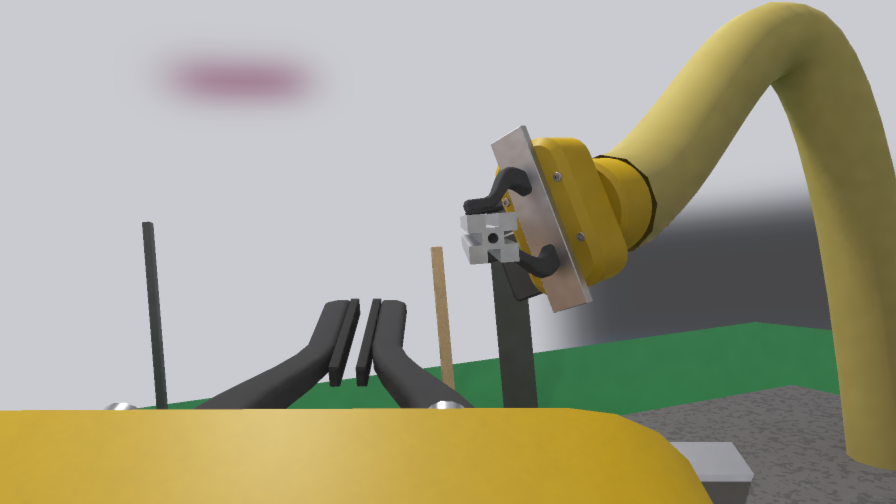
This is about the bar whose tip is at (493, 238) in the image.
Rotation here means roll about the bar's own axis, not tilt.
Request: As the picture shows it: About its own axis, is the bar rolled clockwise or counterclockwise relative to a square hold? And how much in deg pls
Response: 16° clockwise
